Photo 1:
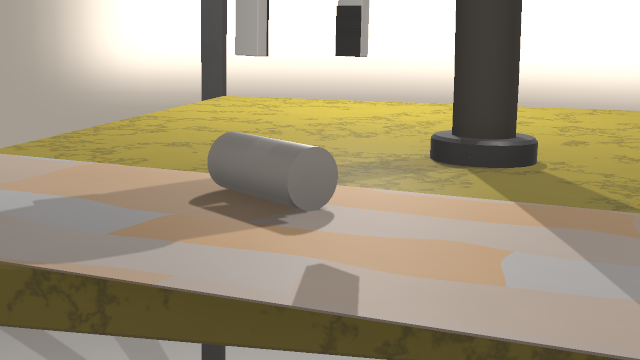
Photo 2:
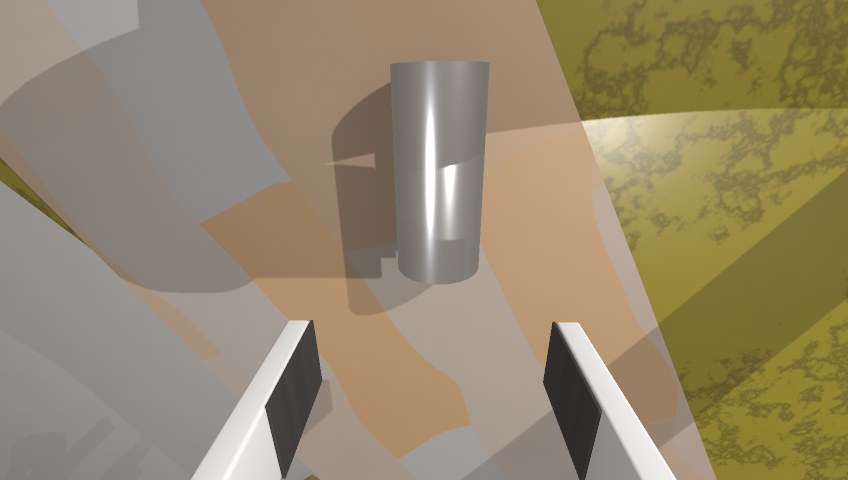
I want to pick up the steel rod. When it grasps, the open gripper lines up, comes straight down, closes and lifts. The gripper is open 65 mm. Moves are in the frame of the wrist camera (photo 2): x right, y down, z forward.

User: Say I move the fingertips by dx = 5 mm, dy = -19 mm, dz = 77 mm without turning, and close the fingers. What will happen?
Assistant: It swings in the fingers, since they grip too far from its center of mass.

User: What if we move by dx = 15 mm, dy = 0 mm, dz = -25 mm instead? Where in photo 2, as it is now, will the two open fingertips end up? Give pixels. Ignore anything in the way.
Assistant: (355, 386) and (658, 389)
